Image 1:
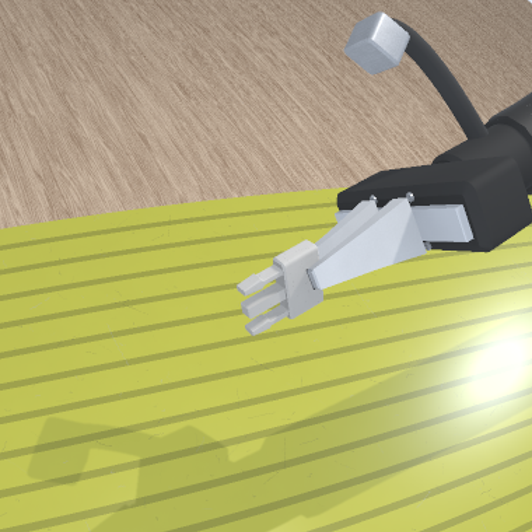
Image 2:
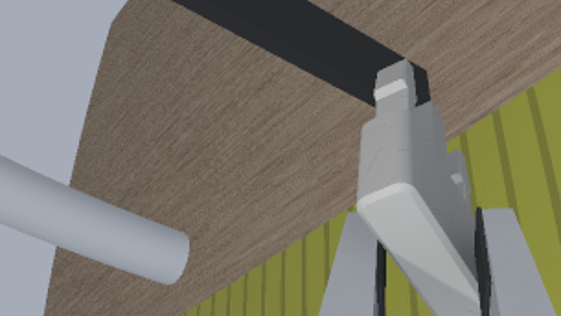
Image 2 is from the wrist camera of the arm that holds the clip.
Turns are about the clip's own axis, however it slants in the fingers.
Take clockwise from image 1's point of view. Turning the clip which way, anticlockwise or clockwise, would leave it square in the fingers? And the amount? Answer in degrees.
anticlockwise, 26°
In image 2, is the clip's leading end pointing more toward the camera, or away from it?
away
